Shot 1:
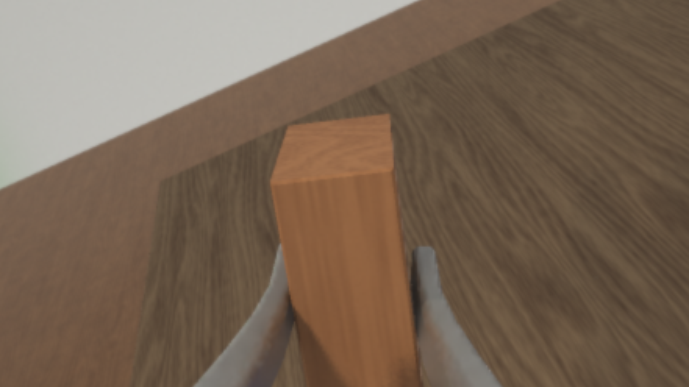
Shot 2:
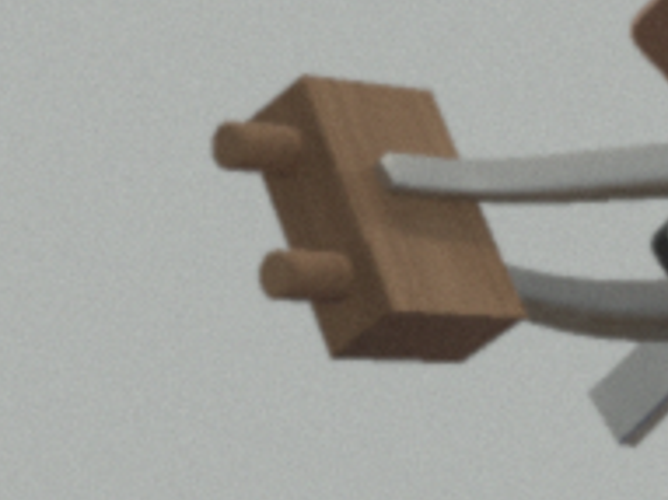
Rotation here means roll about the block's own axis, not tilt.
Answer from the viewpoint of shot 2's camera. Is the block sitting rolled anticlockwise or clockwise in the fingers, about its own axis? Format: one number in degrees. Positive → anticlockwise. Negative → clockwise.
-10
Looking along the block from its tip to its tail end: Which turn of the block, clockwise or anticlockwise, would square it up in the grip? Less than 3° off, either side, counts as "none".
Anticlockwise
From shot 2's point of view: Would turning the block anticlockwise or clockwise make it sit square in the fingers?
Anticlockwise
